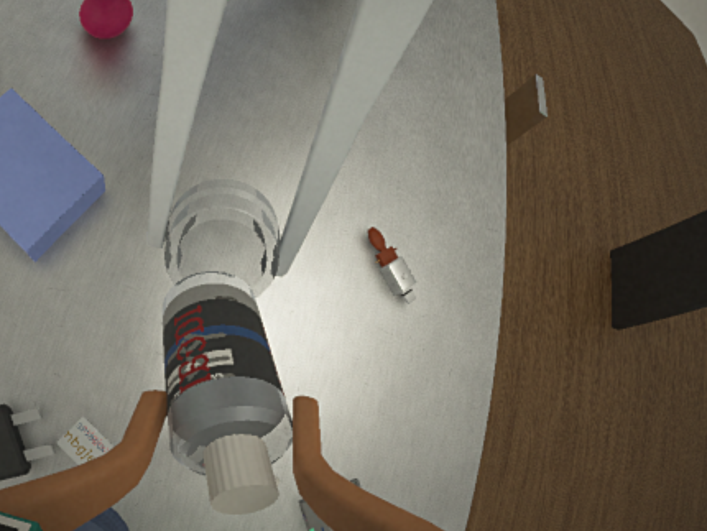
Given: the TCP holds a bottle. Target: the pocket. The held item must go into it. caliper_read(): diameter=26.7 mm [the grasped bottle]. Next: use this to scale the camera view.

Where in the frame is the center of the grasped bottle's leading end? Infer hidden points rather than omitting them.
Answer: (208, 305)

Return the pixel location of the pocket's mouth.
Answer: (221, 260)

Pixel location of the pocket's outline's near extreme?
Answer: (225, 219)

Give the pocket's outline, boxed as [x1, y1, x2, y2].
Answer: [176, 219, 266, 298]

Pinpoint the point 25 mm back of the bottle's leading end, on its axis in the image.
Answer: (219, 369)

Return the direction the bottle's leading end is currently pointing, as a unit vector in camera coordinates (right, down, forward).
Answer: [-0.23, -0.46, 0.86]

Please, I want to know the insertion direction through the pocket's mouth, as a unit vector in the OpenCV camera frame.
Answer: [-0.10, -0.36, 0.93]

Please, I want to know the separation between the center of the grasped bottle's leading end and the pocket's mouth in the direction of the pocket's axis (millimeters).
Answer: 16.2

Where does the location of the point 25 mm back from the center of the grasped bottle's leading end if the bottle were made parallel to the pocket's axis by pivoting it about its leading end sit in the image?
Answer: (204, 362)

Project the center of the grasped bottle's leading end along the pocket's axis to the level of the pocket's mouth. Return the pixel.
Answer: (211, 276)

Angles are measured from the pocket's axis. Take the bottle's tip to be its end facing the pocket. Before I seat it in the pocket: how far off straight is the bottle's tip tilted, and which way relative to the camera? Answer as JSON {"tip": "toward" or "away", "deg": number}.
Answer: {"tip": "toward", "deg": 6}

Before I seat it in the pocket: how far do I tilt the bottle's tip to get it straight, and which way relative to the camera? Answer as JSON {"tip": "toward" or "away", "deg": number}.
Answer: {"tip": "away", "deg": 6}

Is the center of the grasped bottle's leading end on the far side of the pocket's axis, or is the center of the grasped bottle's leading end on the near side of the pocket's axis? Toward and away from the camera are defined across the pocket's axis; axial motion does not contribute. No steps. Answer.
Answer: far side

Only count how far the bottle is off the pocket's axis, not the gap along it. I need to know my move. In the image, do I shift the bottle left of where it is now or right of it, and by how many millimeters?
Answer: Right of it, 2.9 mm

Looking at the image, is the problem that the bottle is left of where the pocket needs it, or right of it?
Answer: It's left of it.

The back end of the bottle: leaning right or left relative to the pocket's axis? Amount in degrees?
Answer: 9° right
